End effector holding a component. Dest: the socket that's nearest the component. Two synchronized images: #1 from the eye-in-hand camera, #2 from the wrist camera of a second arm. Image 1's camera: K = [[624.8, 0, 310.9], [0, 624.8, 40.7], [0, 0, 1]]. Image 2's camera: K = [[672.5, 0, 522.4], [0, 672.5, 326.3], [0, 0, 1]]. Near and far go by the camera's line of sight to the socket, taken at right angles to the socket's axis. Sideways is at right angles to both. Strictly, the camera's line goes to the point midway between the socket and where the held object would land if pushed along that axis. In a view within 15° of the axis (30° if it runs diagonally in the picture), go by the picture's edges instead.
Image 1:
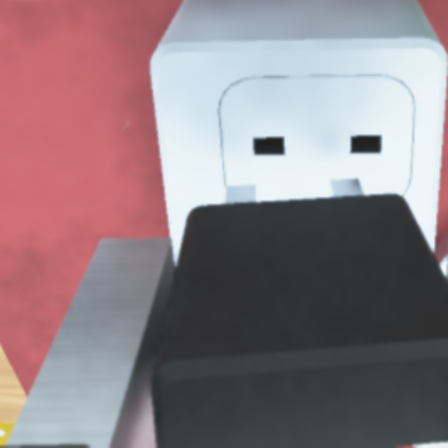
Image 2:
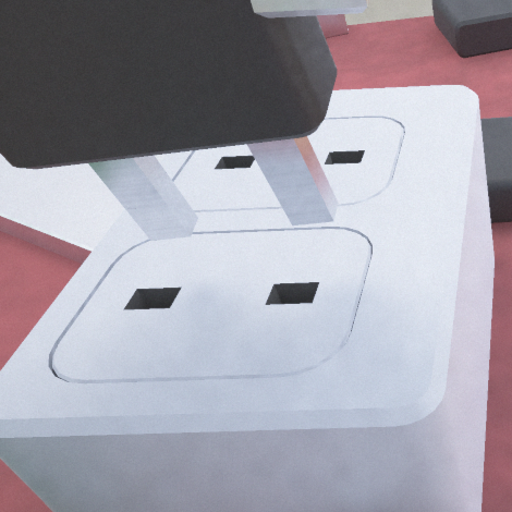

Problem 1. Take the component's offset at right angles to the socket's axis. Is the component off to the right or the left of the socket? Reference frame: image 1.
It's off to the left.
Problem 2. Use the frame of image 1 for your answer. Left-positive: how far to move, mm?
-5.4 mm
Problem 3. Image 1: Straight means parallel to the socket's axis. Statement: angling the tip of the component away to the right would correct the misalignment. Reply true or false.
true
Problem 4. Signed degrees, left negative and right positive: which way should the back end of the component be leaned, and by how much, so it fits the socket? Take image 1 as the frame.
-4°
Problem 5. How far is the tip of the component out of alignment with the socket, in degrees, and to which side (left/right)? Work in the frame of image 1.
4 degrees, left
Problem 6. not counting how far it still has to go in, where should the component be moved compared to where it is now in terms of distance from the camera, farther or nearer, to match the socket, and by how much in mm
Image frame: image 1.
nearer, 4.9 mm
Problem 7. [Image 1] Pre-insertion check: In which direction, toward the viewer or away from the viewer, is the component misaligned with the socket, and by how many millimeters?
Away from the viewer, 4.9 mm
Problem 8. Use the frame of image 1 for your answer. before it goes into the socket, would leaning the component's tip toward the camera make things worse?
no
